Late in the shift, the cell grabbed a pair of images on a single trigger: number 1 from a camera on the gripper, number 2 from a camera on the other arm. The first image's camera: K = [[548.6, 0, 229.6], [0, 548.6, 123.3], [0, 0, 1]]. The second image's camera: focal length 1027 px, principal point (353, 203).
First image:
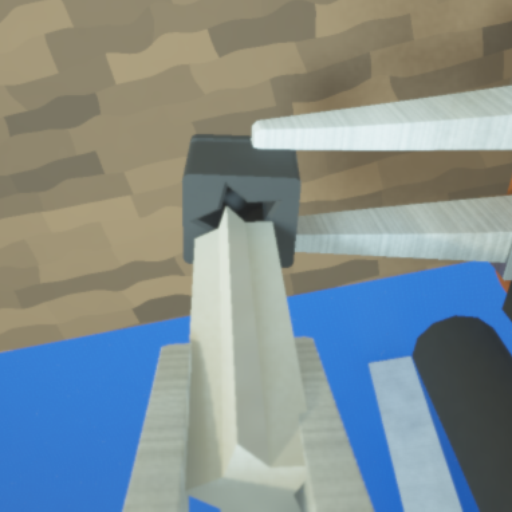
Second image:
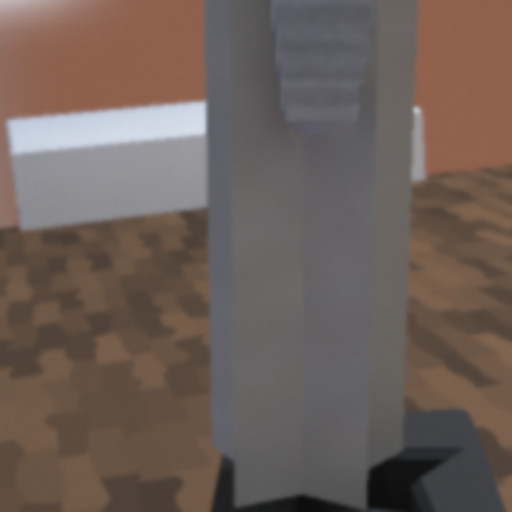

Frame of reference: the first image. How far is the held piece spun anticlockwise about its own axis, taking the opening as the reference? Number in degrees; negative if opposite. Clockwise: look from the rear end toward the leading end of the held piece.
-3

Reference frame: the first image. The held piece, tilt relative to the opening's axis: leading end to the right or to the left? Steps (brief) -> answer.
Leading end at (236, 240)
50 mm back along its center line: (247, 401)
If it were straight, that would be at (230, 415)
The difference has a component of 16.7 px to the right
At about 5.6 px/mm, that's 16.7 / 5.6 = 3.0 mm
Its rear end leans asin(3.0 / 50) = 3° that way, so its leading end points to the left
Answer: Left

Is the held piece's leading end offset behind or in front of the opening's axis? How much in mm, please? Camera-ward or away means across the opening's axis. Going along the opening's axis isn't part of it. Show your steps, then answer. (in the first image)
The first image: leading end at (236, 240), opening at (239, 223)
The second image: leading end at (305, 463), opening at (352, 473)
Let g be the gap along the axis, d the offset away from the first image's camera, and s the offset to the right in the first image
s ≈ -0.7 mm
In the first image it looks 4.6 mm out along the axis: 0.59 g + 0.81 d = 4.6
In the second image it looks 1.3 mm out along the axis: 0.9 g - 0.01 d - 0.44 s = 1.3
Solving: g = 1.2 mm, d = 4.8 mm
Answer: 4.8 mm behind

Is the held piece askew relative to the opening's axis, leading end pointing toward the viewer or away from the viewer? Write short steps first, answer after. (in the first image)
If it were straight, the held piece would be seen about 38° from end-on
It's seen about 34° from end-on
Its rear end leans 38 - 34 = 4° toward the viewer, so its leading end points away from the viewer
Answer: Away
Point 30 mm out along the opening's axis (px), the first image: (237, 308)
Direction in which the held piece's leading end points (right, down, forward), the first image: [-0.03, -0.37, 0.93]
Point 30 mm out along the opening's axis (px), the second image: (334, 193)
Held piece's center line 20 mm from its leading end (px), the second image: (306, 284)
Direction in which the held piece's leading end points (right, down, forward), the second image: [-0.02, 0.97, 0.26]
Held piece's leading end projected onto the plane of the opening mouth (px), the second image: (306, 473)
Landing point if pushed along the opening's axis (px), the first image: (236, 238)

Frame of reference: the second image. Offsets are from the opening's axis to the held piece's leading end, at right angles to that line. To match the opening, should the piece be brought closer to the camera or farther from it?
Closer

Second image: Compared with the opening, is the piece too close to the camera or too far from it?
Too far

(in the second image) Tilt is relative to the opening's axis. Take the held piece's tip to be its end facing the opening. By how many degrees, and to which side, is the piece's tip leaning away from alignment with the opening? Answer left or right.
4 degrees, left
